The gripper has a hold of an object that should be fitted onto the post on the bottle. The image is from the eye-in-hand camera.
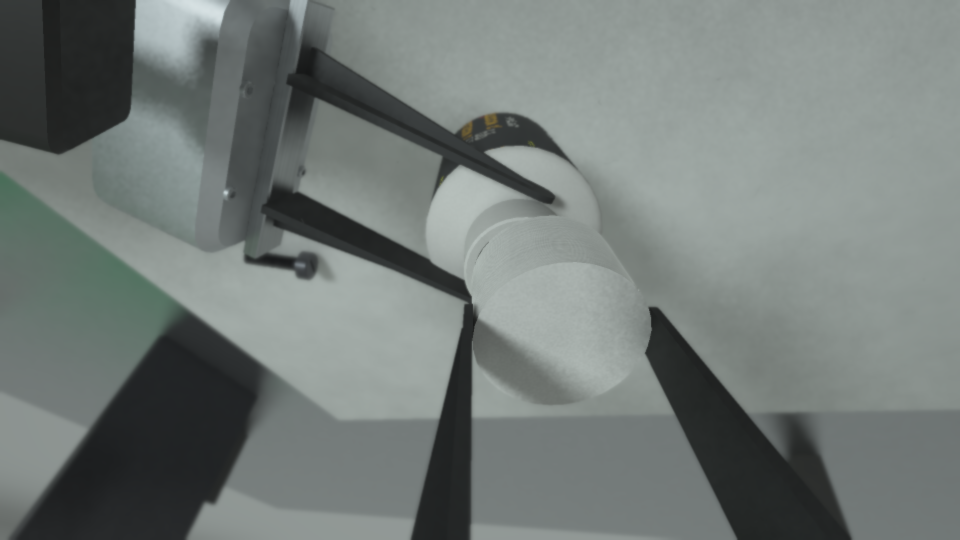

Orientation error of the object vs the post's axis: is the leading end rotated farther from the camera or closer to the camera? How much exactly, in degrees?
closer, 1°
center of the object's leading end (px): [543, 282]
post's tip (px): [521, 272]
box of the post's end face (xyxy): [466, 220, 576, 318]
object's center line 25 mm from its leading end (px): [559, 333]
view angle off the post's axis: 29°
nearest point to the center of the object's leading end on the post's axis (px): [524, 285]
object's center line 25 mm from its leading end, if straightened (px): [558, 332]
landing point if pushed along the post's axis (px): [539, 269]
